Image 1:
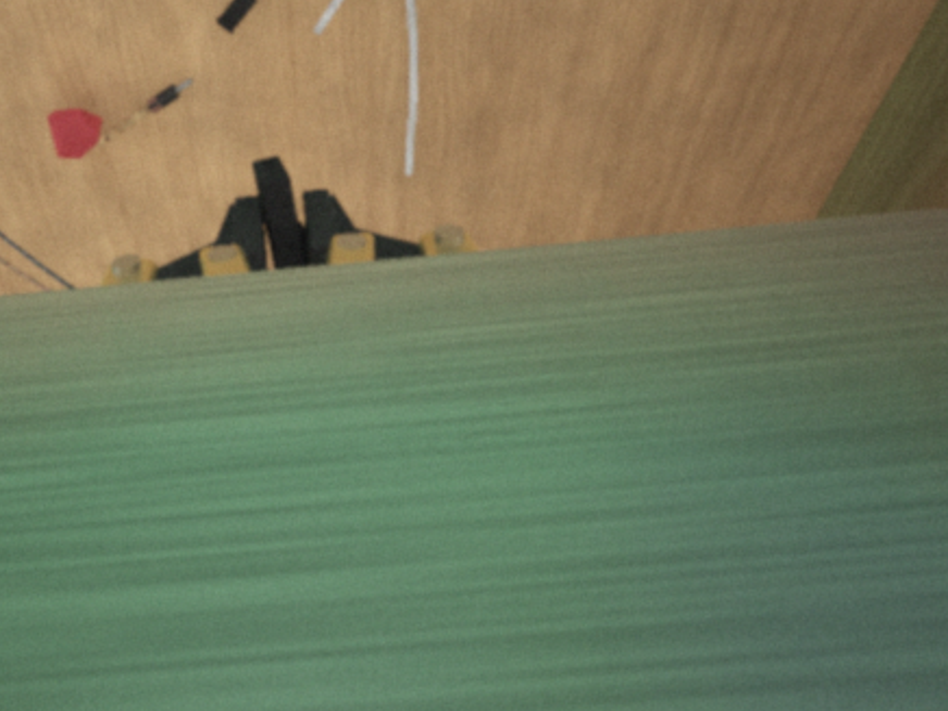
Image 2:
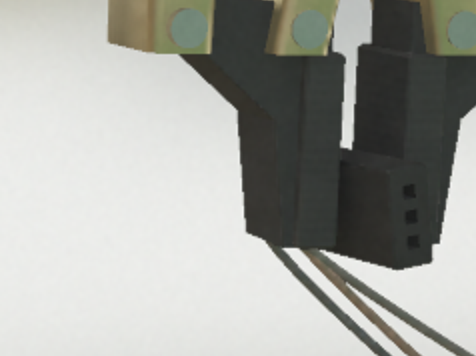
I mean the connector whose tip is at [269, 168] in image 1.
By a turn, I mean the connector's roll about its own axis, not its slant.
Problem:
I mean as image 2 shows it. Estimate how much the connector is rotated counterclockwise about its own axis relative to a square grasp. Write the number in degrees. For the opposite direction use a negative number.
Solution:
8.3
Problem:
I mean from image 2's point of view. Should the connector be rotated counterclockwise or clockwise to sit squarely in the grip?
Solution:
Clockwise
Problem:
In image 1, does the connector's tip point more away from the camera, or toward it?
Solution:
Toward
